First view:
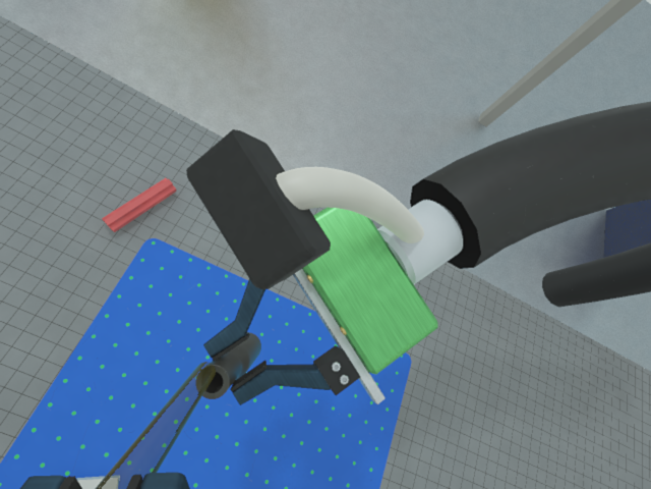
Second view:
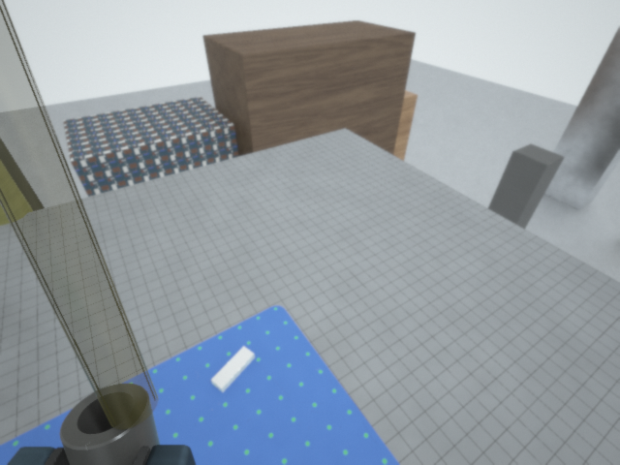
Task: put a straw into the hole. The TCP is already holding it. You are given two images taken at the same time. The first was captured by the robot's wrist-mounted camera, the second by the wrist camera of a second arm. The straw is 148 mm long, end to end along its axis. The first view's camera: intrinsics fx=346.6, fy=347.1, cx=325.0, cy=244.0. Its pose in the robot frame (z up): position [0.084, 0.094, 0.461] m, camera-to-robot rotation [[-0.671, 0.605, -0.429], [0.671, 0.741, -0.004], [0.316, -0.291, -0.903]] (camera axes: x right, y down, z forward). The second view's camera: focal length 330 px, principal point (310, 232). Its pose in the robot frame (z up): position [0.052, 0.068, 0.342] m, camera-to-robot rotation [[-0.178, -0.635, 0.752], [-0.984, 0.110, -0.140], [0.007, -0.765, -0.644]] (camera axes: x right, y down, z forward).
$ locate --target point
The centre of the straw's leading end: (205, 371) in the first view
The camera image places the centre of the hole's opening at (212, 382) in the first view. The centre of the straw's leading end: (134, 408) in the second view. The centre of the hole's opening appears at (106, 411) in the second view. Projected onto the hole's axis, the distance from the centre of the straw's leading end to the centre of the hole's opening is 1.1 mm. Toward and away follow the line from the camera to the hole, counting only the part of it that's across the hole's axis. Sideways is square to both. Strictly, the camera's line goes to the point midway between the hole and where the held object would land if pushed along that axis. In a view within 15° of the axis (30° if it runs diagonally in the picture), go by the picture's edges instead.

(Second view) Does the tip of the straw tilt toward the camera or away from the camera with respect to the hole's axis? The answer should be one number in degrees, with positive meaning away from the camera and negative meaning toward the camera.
1
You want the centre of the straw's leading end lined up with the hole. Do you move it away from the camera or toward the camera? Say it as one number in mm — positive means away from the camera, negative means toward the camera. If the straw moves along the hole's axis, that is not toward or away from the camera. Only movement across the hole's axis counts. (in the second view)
4.0
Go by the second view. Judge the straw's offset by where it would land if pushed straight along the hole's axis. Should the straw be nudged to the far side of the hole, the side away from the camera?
Yes
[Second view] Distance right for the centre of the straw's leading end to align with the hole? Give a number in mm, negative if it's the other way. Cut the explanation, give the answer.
-5.0
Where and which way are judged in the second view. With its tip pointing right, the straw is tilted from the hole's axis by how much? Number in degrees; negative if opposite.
6
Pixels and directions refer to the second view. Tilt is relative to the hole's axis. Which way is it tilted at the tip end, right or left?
right
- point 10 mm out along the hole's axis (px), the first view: (206, 388)
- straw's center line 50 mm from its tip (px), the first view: (177, 410)
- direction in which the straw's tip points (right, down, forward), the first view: [-0.14, 0.08, 0.99]
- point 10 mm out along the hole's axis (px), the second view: (96, 375)
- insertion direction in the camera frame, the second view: [0.01, 0.94, 0.34]
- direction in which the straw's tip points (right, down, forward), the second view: [0.08, 0.91, 0.41]
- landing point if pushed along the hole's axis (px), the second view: (135, 411)
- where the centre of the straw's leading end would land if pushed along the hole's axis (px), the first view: (206, 371)
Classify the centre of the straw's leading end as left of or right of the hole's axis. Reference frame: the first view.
left
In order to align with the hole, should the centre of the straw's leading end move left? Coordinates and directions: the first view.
no
